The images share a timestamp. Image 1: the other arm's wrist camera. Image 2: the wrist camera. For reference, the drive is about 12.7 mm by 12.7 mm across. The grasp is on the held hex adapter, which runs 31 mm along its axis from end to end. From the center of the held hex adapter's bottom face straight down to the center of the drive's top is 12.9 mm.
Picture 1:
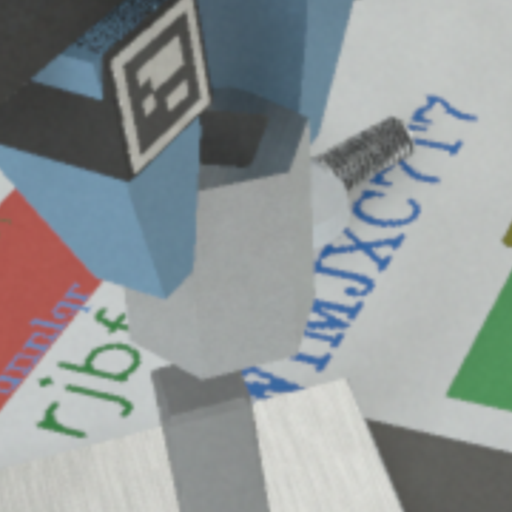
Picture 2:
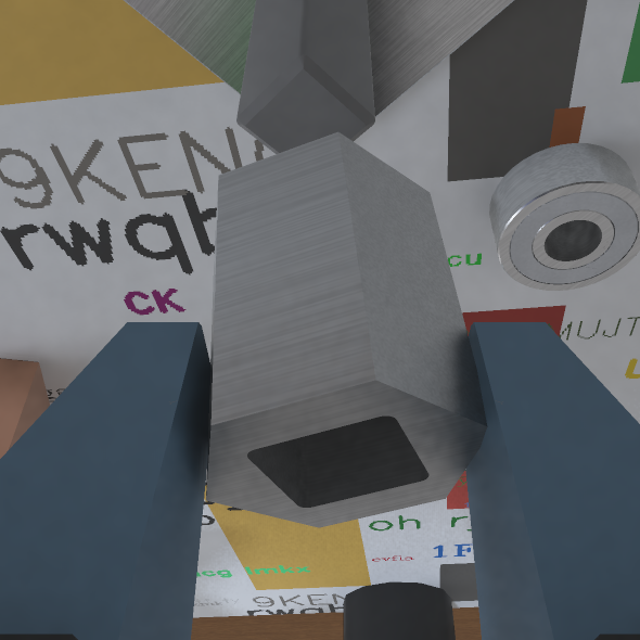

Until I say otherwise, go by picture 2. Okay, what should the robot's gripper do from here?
Swing the held hex adapter's back end 5.1 degrees left, pivoting on its leading end. Turn it 25.1 degrees counterclockwise, as seen from its back end. Move the held hex adapter 1.9 mm left and 5.1 mm toward the camera. Then guide it straight on.
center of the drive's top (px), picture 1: (199, 382)
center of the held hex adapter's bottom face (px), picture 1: (224, 320)
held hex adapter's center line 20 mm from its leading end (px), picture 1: (216, 203)
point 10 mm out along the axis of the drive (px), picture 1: (190, 331)
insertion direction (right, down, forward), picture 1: [0.00, 0.77, 0.64]
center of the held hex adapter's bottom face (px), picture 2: (317, 227)
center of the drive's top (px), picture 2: (305, 125)
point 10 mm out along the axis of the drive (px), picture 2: (303, 176)
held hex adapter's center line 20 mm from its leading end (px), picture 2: (332, 368)
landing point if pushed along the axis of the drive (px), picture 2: (319, 160)
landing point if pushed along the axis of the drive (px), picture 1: (235, 385)
